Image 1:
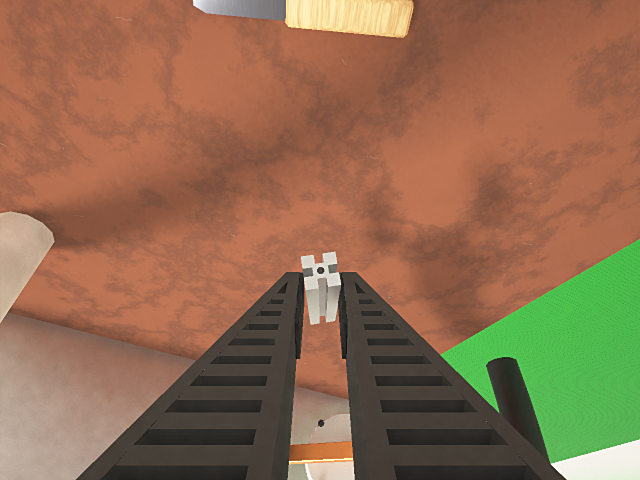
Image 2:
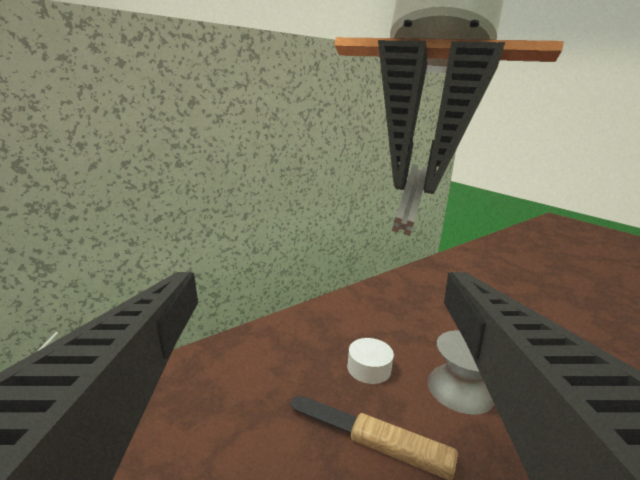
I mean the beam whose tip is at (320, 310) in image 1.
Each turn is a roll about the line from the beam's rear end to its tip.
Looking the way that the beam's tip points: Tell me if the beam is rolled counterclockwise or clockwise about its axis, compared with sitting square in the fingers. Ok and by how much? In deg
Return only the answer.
counterclockwise, 9 deg
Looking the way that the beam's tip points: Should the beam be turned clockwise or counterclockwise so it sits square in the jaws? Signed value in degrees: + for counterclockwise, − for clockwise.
-9
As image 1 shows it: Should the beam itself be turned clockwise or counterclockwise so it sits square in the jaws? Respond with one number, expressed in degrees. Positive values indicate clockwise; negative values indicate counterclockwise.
9
